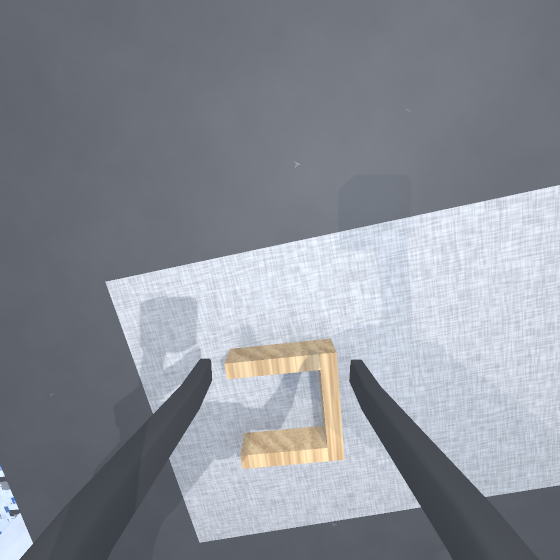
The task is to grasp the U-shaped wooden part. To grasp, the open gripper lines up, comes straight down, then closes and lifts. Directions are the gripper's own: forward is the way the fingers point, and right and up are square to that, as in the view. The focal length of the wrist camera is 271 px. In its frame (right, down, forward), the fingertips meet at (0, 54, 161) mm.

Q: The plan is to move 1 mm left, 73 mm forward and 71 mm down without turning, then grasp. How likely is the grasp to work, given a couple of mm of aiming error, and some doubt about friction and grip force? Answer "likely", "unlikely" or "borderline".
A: unlikely

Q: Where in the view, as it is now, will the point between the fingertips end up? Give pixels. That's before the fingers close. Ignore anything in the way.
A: (279, 397)

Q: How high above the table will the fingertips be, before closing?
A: 10 mm

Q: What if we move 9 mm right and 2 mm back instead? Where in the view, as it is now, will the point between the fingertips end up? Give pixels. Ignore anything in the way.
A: (296, 373)

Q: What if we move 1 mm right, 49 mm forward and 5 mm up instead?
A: (281, 330)

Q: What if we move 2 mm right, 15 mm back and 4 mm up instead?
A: (284, 379)

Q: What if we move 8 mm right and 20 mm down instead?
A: (293, 399)

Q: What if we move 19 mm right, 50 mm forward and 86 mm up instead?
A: (309, 221)

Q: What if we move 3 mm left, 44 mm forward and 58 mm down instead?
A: (277, 406)

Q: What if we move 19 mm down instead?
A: (280, 399)

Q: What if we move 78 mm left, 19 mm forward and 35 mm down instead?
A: (168, 400)
